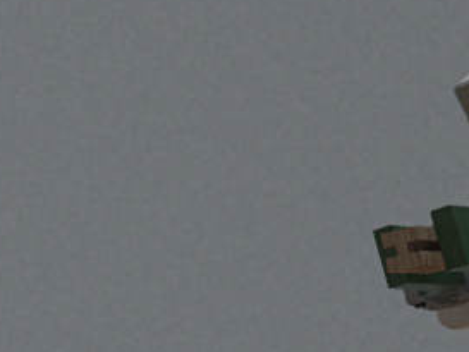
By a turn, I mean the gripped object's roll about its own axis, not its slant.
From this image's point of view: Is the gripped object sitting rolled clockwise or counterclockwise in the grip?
Clockwise
